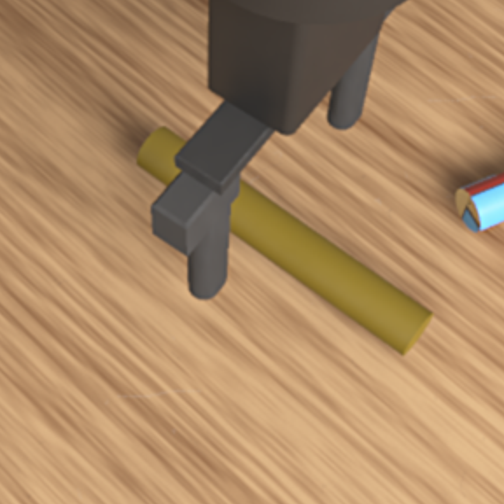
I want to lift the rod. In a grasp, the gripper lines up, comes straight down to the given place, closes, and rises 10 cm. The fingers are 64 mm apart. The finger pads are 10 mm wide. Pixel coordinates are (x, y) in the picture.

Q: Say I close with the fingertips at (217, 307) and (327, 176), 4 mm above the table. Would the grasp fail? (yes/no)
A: no
